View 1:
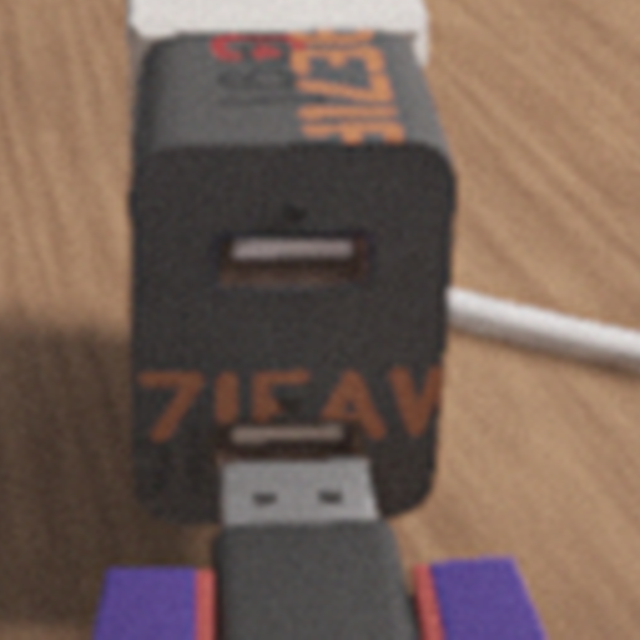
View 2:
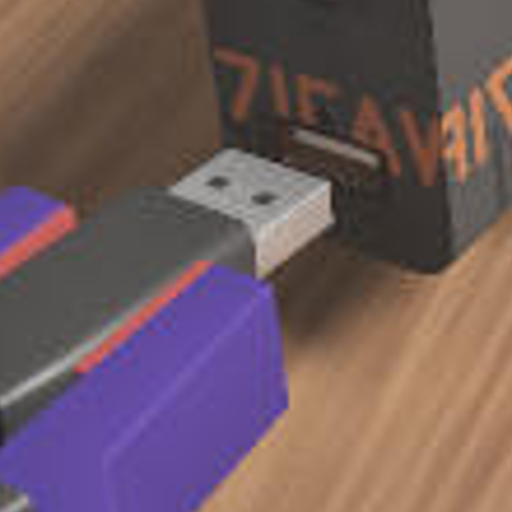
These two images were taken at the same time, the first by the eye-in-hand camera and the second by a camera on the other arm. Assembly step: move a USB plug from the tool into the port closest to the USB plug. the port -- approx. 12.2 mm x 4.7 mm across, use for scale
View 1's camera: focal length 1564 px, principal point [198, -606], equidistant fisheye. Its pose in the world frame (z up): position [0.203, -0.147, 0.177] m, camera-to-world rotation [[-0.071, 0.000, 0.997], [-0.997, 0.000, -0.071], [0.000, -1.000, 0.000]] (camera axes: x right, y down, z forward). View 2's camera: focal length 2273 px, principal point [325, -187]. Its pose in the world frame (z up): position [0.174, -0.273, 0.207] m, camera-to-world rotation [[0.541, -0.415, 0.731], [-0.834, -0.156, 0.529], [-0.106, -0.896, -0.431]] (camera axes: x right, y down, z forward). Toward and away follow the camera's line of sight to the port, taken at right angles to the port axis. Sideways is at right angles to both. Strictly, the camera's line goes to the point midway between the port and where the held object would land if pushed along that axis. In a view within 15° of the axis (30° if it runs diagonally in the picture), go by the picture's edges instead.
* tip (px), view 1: [292, 482]
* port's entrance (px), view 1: [287, 446]
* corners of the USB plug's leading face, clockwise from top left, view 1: [221, 463], [364, 459], [362, 499], [221, 503]
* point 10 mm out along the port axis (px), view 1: [293, 514]
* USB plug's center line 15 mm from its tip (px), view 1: [304, 584]
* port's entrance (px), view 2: [331, 158]
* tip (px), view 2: [280, 184]
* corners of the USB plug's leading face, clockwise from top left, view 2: [229, 146], [331, 181], [333, 223], [232, 187]
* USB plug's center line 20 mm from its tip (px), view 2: [138, 287]
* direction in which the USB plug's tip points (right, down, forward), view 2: [0.60, -0.32, 0.73]
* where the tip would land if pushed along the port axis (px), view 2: [329, 143]
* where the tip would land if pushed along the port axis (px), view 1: [288, 431]

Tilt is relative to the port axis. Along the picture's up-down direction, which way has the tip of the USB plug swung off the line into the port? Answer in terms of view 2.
Downward

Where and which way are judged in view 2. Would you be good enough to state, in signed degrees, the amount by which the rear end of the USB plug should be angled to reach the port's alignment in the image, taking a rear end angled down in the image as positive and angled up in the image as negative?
+3°

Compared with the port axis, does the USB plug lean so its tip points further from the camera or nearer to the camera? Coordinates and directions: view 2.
further

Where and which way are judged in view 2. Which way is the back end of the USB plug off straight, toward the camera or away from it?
Toward the camera, by 4°.

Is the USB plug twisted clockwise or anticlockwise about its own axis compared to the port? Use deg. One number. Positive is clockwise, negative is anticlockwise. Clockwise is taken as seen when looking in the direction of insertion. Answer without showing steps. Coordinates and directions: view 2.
0

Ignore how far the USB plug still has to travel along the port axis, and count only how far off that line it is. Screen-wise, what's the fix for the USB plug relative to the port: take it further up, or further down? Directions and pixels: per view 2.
Take it further down on the screen.
